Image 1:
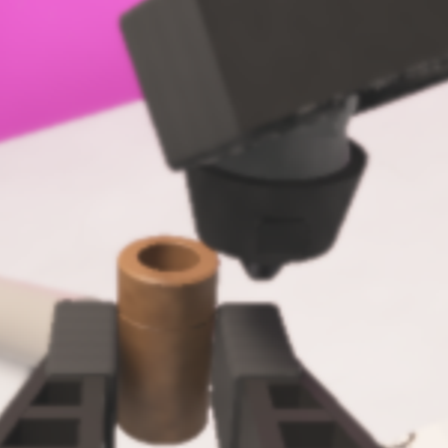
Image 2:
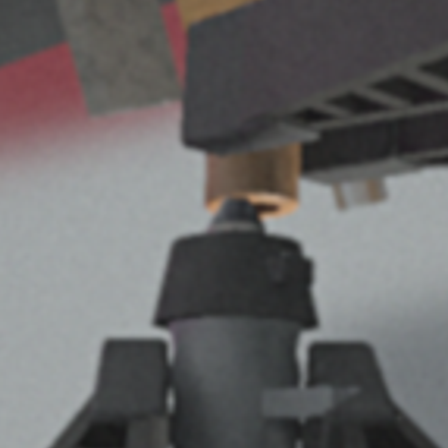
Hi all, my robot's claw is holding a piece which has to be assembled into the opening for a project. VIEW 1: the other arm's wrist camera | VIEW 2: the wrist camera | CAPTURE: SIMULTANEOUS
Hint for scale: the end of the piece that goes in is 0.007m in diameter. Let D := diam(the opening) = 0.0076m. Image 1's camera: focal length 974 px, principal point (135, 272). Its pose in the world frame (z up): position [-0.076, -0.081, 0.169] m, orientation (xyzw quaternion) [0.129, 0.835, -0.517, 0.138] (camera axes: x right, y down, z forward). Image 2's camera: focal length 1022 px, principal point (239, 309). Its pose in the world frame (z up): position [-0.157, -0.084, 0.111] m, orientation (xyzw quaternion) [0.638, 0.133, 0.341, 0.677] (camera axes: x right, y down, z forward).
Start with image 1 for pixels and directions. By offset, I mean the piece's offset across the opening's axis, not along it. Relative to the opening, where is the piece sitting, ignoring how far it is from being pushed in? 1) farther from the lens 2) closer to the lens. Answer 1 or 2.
2

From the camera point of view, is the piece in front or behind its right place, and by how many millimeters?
In front, 6.8 mm
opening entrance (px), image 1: (168, 256)
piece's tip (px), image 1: (260, 275)
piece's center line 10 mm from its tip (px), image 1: (268, 193)
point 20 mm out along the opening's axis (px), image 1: (176, 94)
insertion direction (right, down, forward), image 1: [-0.02, 0.88, 0.48]
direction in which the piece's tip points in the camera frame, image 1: [-0.02, 0.88, 0.48]
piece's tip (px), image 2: (237, 199)
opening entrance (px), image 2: (251, 208)
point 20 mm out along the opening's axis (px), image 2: (249, 362)
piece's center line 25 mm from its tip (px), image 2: (234, 413)
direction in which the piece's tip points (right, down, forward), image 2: [0.01, -0.99, 0.14]
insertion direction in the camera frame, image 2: [0.01, -0.99, 0.14]
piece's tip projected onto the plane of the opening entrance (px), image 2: (237, 183)
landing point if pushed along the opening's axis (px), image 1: (259, 291)

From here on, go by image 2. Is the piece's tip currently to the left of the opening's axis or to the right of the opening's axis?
left

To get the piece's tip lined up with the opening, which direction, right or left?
right
